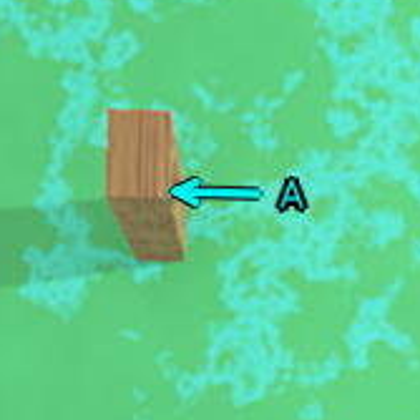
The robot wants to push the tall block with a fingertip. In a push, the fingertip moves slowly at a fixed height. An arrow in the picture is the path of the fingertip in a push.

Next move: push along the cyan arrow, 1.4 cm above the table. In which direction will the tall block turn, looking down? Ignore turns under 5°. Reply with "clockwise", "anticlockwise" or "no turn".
anticlockwise

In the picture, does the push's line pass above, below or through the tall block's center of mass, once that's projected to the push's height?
Above it

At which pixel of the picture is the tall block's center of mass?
(151, 196)
